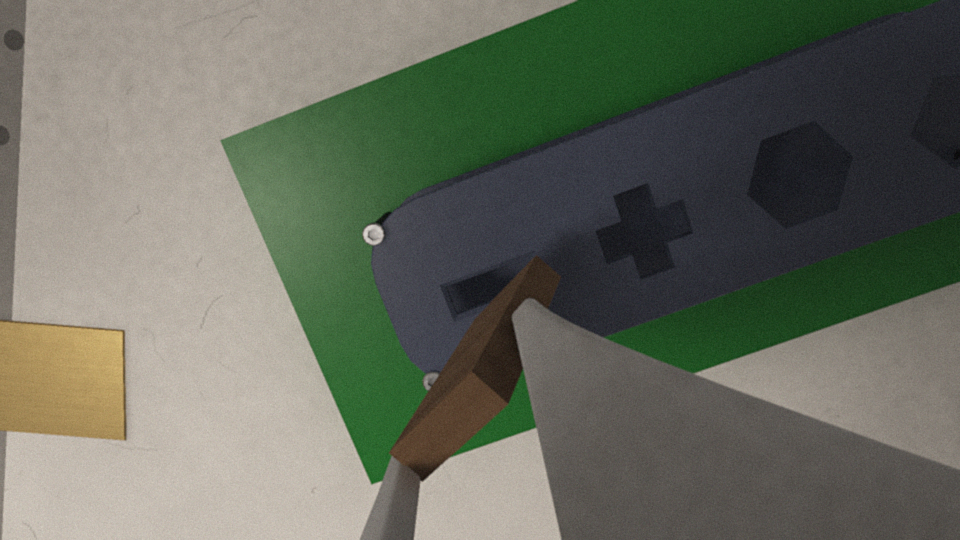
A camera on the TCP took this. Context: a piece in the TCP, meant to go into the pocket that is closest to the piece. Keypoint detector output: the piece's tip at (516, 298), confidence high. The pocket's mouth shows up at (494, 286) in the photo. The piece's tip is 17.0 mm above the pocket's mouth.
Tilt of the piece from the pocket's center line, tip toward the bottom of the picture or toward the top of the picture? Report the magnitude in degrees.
Up, 10°
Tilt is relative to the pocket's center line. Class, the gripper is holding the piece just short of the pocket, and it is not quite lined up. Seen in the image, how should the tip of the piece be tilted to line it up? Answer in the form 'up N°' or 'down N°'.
down 10°
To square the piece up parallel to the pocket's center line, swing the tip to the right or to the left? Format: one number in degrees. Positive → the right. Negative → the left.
-16
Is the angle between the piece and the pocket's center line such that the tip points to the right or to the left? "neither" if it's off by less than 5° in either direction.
Right
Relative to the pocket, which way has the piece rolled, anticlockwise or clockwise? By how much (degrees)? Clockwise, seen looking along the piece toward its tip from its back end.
Anticlockwise, 29°
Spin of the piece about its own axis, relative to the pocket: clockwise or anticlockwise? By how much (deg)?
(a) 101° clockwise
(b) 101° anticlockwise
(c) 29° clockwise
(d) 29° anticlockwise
d
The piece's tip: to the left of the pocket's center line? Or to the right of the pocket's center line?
Right
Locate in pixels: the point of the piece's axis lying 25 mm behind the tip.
(494, 338)
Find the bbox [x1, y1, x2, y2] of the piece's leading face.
[474, 254, 561, 339]
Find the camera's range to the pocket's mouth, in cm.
19.6 cm
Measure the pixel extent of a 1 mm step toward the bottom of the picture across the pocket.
3.2
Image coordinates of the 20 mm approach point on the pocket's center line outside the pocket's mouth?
(497, 302)
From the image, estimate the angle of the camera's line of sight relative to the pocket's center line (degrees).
13°
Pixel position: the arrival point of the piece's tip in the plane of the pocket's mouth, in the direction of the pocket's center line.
(512, 284)
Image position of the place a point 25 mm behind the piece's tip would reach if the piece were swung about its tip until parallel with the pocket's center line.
(524, 323)
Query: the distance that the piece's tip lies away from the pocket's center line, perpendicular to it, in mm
5.5 mm
